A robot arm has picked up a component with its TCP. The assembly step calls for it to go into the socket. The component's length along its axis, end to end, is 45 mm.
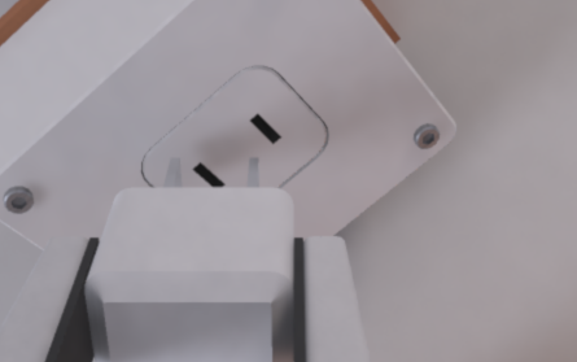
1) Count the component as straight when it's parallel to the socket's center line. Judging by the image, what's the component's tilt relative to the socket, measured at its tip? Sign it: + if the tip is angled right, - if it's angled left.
13°
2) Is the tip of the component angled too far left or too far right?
Too far right
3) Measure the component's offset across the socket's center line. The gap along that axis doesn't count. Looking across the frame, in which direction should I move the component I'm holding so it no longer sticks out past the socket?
To the right.
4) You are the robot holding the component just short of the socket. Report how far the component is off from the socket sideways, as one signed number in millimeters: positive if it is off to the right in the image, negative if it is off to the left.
-4.6 mm
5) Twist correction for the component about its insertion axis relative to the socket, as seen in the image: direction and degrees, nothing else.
counterclockwise 38°
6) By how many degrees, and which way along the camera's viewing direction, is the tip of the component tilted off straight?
12° away from the camera
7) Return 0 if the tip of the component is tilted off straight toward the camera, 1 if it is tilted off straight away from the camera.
1
